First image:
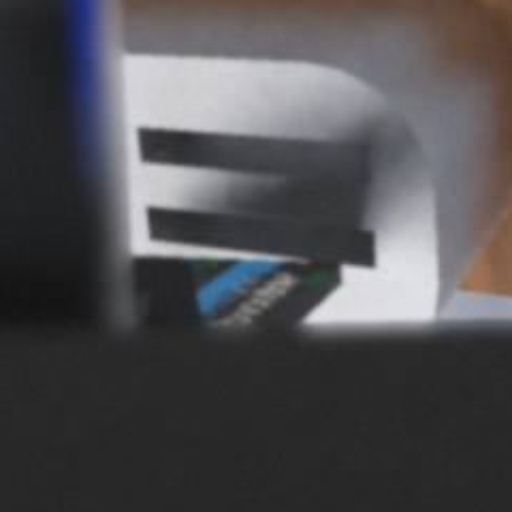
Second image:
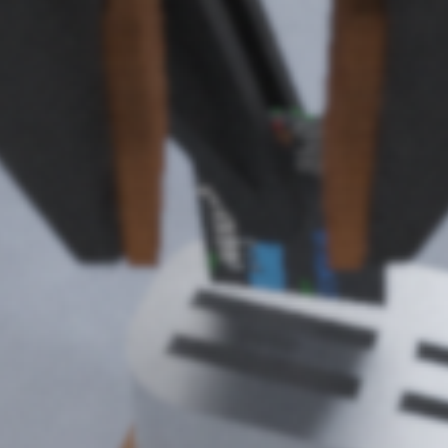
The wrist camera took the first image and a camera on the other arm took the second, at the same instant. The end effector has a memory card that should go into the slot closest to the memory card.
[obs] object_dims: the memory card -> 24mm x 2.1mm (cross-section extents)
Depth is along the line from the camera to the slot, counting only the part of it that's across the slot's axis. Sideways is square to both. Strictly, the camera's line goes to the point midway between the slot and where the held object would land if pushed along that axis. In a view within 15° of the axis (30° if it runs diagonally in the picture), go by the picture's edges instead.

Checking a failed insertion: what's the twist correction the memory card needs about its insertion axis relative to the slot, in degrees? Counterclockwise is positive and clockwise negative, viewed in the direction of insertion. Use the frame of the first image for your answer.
-4°

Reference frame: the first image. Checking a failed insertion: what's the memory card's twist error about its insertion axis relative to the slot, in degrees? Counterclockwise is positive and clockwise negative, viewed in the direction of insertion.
4°

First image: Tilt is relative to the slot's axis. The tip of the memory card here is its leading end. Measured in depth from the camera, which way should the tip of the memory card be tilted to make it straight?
Toward the camera

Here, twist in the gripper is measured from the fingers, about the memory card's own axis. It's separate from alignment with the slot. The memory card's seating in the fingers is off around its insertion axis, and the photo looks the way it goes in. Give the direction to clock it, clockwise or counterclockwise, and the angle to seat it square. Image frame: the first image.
clockwise, 8°

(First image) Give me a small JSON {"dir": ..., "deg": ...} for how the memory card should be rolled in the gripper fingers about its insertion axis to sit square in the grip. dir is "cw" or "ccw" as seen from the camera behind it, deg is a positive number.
{"dir": "cw", "deg": 8}

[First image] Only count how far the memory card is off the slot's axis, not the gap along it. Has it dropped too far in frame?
Yes

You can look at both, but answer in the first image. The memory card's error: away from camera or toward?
Away from the camera.

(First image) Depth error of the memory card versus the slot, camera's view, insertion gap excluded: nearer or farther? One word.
farther

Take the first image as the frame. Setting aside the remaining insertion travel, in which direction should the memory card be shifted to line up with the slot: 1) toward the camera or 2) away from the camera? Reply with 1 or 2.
1

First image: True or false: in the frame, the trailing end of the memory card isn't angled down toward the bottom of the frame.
True
